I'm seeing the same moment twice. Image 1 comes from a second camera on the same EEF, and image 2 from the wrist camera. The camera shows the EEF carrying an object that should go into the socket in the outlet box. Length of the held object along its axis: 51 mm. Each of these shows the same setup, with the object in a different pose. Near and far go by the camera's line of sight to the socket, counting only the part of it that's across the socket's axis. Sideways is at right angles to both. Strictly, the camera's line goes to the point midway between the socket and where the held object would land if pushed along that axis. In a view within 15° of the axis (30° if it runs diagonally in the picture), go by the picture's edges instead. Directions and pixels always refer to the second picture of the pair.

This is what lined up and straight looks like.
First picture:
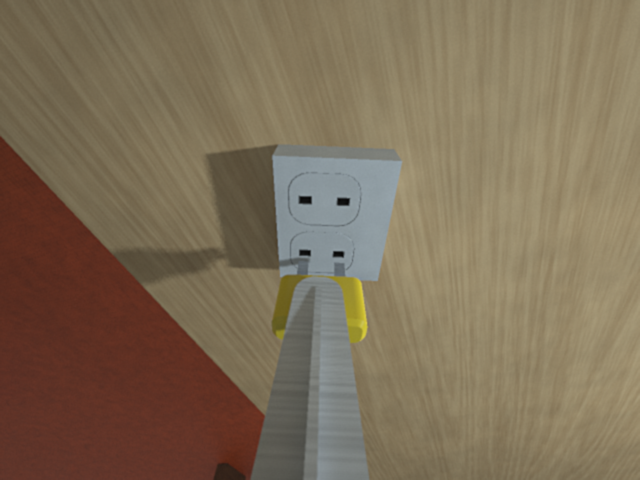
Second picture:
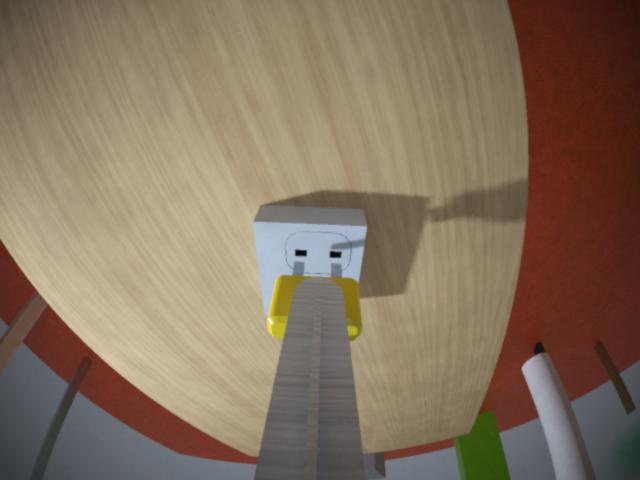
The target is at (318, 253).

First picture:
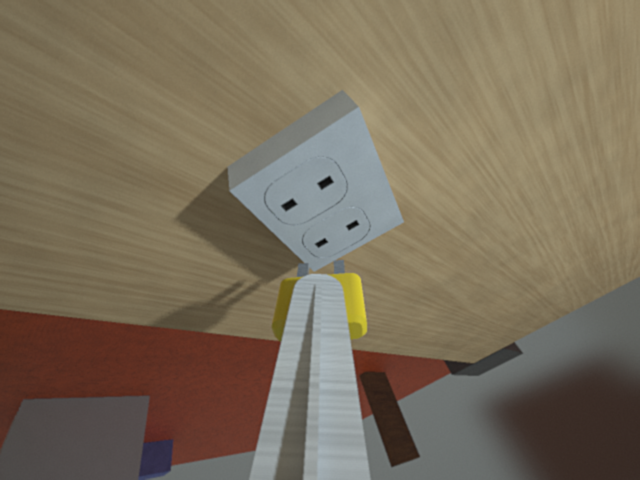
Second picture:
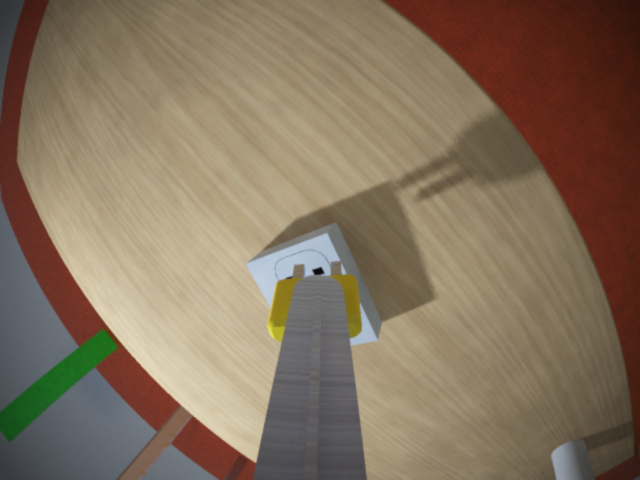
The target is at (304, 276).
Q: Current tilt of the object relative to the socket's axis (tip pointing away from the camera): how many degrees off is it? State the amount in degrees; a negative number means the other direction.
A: -1

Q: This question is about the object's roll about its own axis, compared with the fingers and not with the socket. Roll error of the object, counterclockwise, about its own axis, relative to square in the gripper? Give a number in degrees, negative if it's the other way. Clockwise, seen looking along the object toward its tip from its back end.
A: 10

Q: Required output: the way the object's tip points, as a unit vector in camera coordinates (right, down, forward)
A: [0.03, -0.56, 0.83]

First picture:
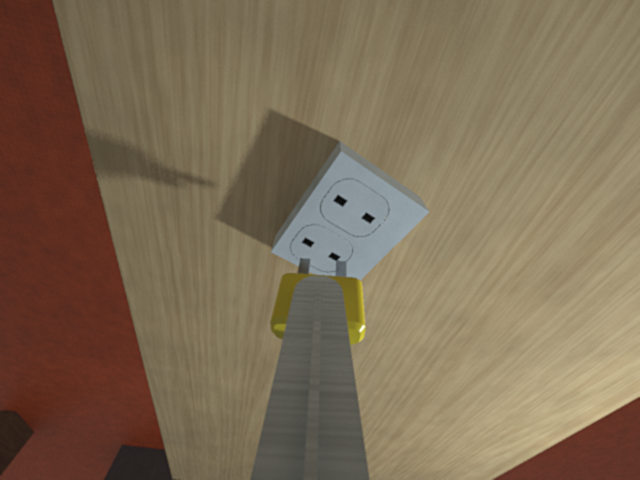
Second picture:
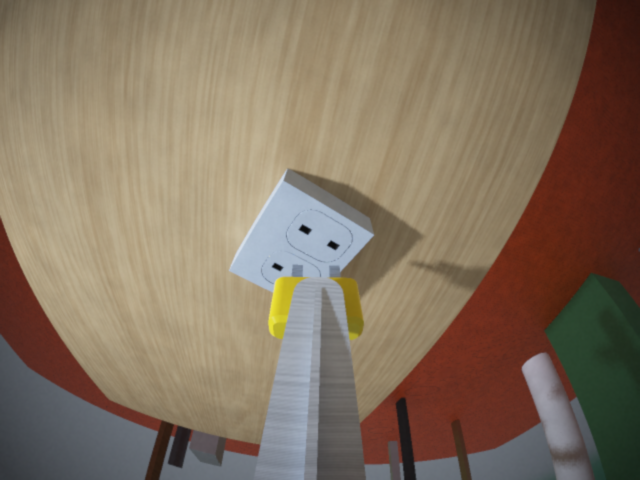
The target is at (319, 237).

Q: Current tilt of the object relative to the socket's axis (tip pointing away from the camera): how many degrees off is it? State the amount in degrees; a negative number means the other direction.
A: 3

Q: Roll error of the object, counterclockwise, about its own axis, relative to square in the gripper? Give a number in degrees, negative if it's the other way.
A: 0

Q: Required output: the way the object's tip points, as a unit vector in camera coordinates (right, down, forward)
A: [-0.01, -0.52, 0.86]

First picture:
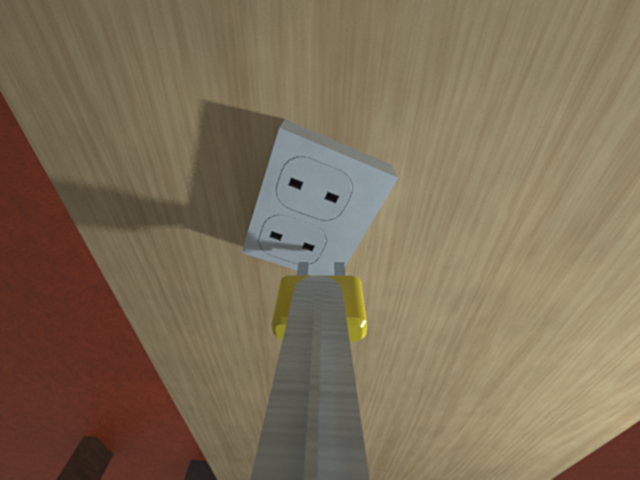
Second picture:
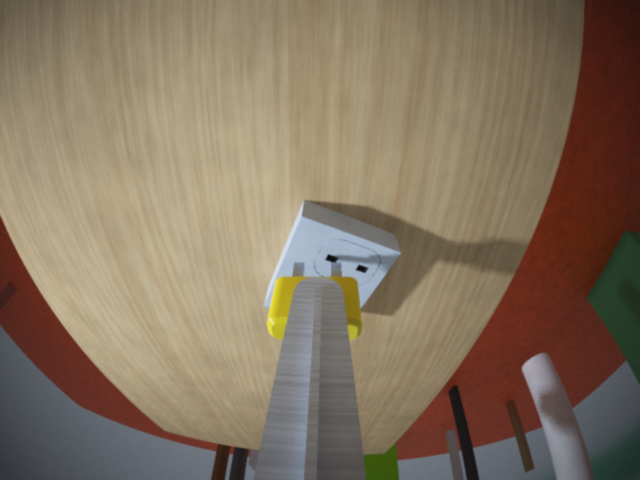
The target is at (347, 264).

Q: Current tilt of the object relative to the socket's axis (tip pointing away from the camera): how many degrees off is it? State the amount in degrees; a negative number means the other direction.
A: 0

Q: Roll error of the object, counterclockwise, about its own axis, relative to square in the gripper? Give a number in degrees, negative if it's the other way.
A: 3

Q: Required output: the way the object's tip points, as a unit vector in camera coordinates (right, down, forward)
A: [0.03, -0.56, 0.83]

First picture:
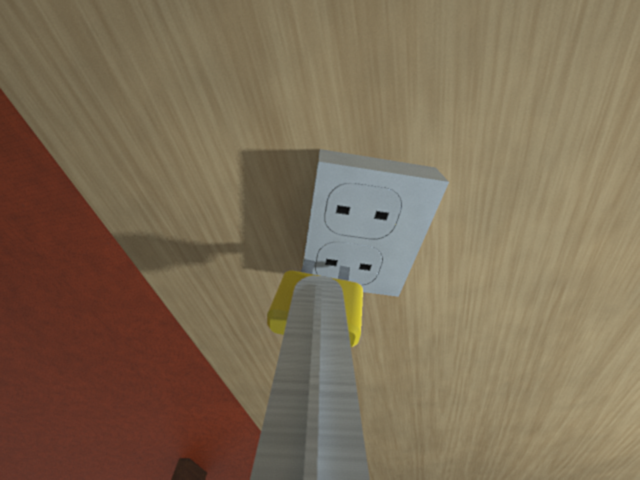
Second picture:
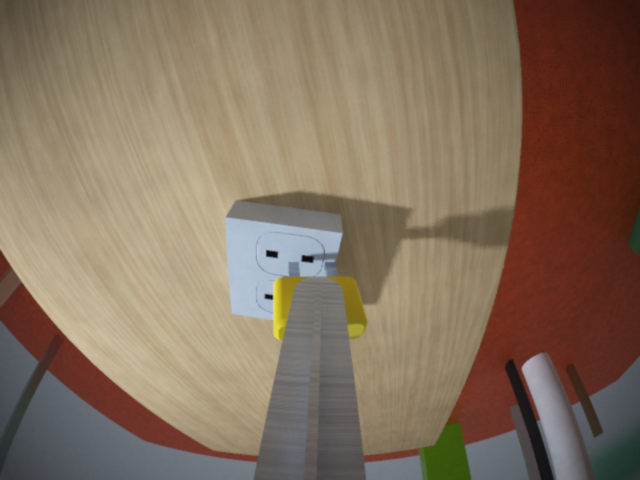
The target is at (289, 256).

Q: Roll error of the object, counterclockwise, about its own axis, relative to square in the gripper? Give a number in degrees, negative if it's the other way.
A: -3

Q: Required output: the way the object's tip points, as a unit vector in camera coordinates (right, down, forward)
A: [-0.11, -0.57, 0.81]
